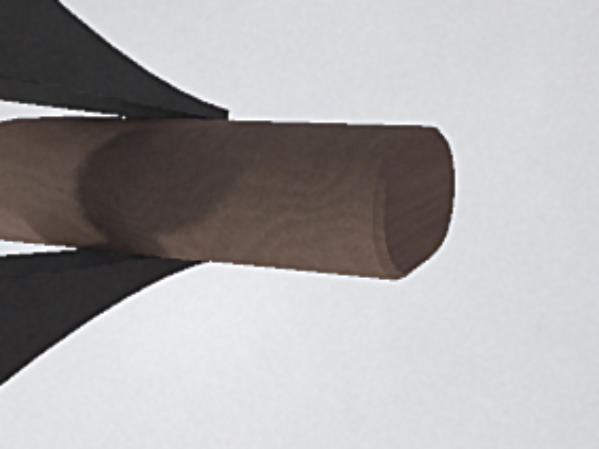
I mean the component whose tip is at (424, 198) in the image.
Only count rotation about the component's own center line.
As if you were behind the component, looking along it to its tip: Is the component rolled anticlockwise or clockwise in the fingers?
clockwise
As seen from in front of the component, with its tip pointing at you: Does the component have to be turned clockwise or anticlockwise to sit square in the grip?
clockwise
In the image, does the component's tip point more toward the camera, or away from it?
toward
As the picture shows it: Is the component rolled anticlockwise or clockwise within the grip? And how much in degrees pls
anticlockwise, 10°
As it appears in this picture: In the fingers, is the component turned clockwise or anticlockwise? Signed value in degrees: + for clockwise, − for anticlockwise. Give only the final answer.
-10
